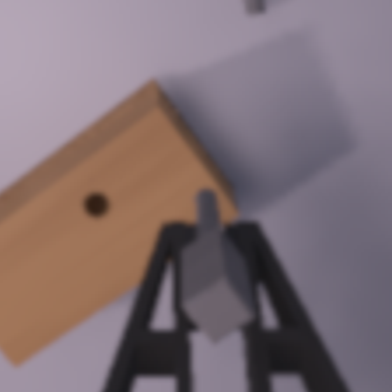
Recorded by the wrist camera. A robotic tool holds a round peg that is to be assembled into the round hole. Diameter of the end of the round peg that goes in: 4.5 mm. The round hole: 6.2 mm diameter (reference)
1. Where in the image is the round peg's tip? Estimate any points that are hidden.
(206, 198)
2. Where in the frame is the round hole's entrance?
(96, 205)
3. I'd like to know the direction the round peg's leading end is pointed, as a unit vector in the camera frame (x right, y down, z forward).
[0.03, -0.34, 0.94]
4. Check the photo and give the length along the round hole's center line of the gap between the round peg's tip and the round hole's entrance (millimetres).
25.6 mm
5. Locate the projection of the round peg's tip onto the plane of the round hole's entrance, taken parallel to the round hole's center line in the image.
(199, 161)
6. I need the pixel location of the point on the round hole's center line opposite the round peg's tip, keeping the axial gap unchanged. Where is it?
(90, 247)
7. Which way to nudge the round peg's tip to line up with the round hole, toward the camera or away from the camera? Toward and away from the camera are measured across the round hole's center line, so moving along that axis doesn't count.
away
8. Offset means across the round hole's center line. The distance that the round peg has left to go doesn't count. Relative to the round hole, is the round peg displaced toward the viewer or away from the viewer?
Toward the viewer
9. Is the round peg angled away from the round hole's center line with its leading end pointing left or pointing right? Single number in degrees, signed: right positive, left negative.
2
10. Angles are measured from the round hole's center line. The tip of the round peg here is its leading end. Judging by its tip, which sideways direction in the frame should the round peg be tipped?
Left
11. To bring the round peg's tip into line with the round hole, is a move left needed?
yes
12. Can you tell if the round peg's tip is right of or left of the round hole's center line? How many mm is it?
right, 23.1 mm
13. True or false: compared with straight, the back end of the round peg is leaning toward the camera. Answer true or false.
true
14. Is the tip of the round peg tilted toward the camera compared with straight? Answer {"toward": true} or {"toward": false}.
{"toward": false}
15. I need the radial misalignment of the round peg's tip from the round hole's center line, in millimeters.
25.2 mm
